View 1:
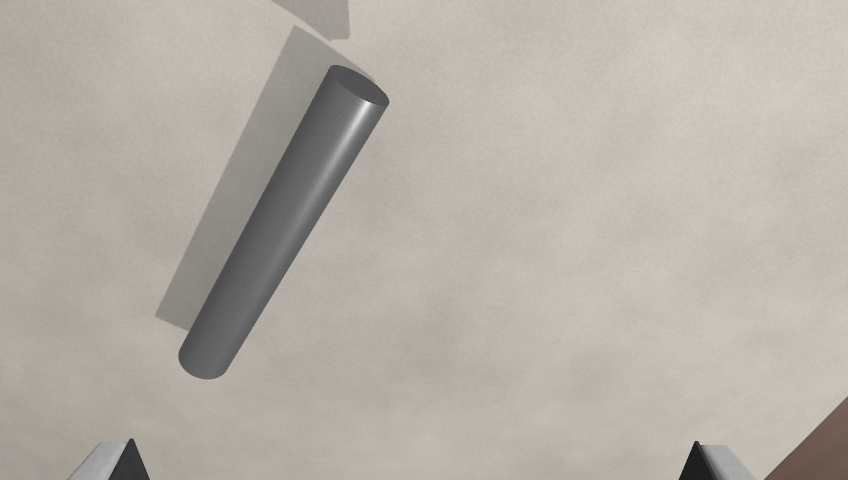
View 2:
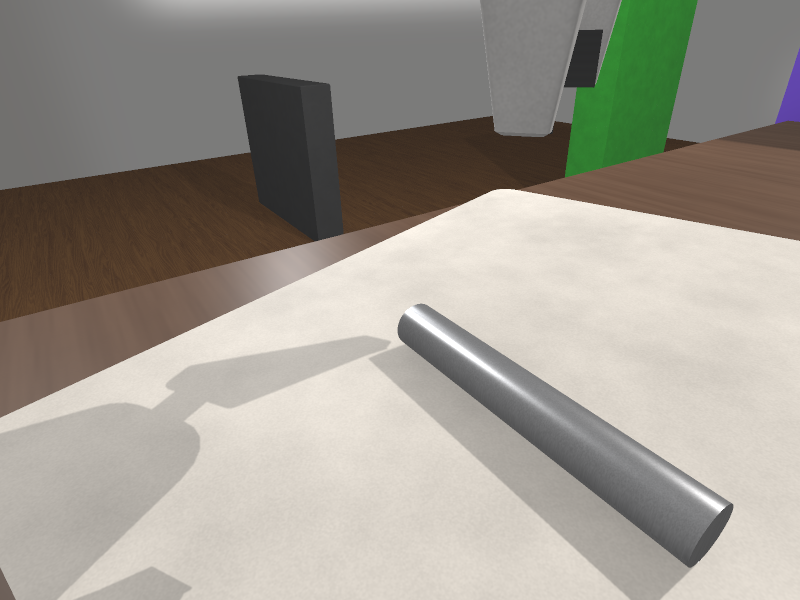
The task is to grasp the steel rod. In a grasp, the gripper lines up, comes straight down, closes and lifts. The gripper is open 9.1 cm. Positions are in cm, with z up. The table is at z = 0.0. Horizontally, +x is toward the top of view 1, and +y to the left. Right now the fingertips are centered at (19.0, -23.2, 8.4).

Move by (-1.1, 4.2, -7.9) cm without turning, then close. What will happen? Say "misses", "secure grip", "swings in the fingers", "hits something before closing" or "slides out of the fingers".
secure grip
